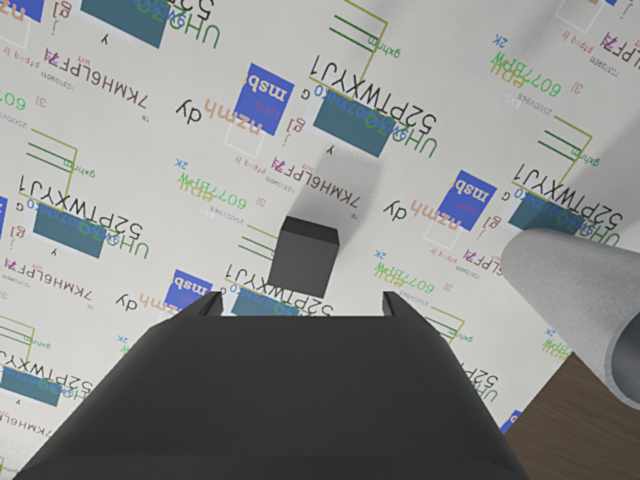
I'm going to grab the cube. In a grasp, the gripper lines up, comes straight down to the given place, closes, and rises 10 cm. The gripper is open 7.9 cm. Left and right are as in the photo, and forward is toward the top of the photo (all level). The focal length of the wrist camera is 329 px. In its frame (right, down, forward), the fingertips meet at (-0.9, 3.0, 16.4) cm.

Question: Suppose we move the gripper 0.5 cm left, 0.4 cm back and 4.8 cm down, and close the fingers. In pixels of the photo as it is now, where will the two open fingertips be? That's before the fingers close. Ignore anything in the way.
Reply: (236, 269) and (360, 269)

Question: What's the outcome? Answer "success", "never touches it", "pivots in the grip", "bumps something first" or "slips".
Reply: never touches it

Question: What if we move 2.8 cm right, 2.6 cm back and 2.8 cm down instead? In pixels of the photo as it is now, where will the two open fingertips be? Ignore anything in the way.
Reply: (286, 317) and (418, 317)

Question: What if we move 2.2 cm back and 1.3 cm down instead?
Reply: (233, 324) and (375, 324)

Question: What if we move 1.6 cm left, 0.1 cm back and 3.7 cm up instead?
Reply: (156, 348) and (358, 348)

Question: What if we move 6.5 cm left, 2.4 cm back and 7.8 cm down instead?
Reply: (169, 278) and (275, 278)

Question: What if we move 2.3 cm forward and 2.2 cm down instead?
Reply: (230, 241) and (377, 241)

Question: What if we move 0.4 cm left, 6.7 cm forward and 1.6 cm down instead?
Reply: (211, 160) and (375, 159)

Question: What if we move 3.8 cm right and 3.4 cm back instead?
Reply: (300, 357) and (450, 357)

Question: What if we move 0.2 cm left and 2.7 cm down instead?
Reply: (232, 277) and (370, 277)
